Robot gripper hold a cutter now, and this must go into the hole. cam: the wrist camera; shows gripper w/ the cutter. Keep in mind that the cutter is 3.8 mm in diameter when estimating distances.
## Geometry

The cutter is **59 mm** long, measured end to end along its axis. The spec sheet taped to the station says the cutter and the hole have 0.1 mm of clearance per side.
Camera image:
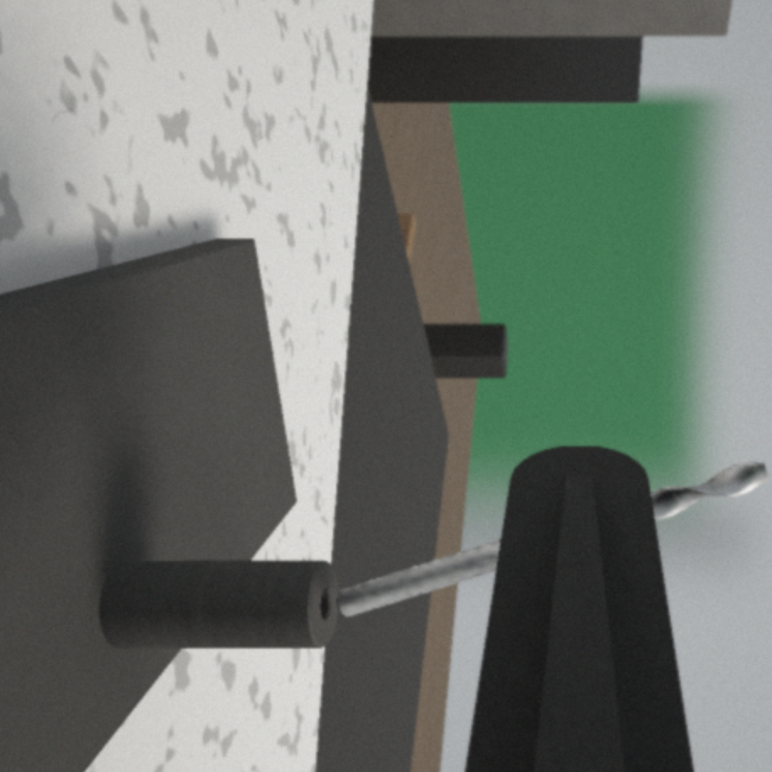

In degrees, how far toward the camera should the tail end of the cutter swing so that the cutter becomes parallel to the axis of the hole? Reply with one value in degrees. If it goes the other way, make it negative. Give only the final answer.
-14.3
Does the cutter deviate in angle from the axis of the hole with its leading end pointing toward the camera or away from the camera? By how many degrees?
away, 14.3°
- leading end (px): [342, 603]
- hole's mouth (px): [326, 603]
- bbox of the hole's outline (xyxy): [321, 589, 330, 618]
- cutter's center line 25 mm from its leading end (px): [511, 551]
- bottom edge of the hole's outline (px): [325, 618]
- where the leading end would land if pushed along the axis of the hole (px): [326, 603]
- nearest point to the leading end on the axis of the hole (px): [342, 603]
